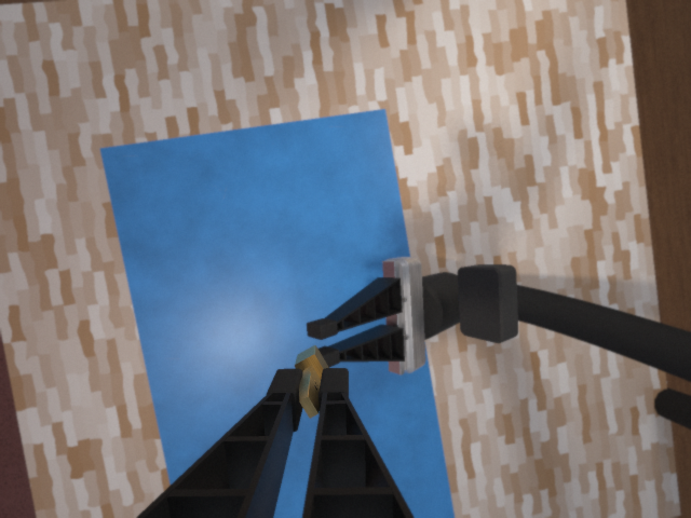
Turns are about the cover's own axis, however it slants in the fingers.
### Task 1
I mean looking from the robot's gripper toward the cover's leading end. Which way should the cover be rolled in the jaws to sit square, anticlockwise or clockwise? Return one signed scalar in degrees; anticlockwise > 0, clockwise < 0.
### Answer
-27.5
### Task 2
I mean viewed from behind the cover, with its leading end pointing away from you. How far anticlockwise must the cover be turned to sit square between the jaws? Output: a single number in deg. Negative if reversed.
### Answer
-27.5
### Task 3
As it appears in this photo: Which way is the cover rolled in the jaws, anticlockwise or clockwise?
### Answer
anticlockwise
